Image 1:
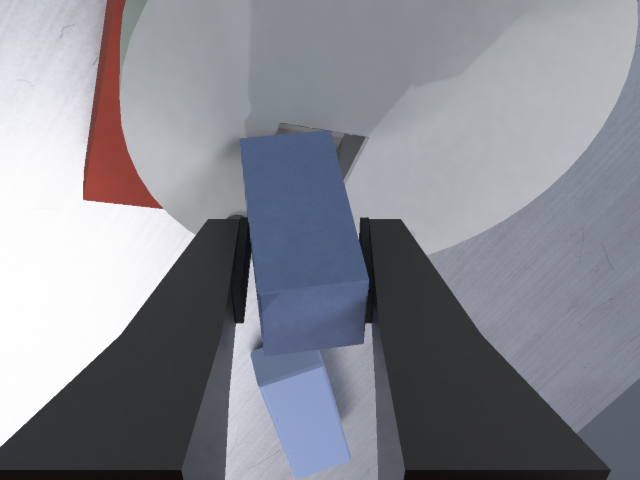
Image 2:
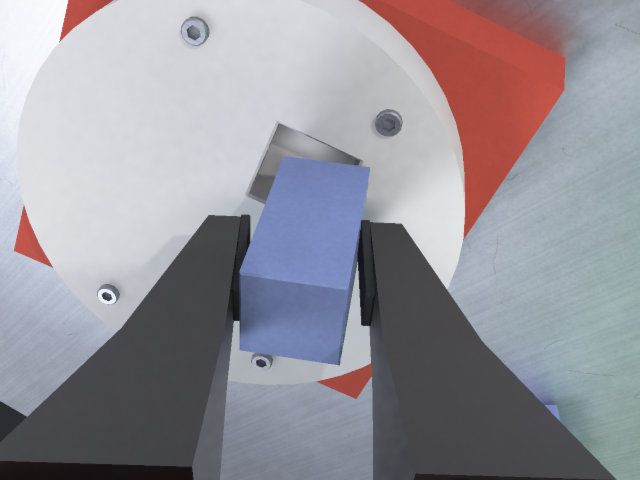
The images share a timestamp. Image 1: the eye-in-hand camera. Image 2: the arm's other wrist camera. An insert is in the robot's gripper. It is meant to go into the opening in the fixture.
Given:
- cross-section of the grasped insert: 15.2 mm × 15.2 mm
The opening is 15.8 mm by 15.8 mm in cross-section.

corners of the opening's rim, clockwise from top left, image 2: [278, 124], [360, 162], [324, 229], [247, 194]
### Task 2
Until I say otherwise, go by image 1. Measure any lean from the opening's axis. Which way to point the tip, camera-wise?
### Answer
Toward the camera.
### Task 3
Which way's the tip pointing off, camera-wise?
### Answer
Away from the camera.
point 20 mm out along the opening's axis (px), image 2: [280, 237]
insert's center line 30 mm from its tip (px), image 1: [311, 303]
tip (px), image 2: [324, 197]
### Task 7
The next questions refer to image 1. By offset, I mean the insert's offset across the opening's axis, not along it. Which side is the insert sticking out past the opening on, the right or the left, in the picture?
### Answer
left
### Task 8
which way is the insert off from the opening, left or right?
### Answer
left
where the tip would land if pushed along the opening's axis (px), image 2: [325, 192]
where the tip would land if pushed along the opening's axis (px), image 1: [284, 159]
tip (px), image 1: [286, 167]
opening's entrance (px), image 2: [302, 178]
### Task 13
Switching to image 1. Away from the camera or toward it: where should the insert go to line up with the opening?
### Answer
Away from it
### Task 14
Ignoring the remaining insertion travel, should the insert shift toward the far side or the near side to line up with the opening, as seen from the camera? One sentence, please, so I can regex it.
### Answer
It should shift toward the far side.
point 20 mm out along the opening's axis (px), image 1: [329, 251]
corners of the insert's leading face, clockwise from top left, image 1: [239, 137], [330, 128], [329, 194], [245, 203]
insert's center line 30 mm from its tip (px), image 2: [295, 306]
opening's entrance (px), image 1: [309, 165]
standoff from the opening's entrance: 2 mm
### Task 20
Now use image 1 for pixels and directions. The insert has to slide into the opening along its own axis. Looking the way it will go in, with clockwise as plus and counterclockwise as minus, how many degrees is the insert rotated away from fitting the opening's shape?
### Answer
-19°
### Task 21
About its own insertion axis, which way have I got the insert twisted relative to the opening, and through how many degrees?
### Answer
Counterclockwise, through 19 degrees.
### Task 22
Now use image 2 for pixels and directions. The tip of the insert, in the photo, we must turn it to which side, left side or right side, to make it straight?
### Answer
right
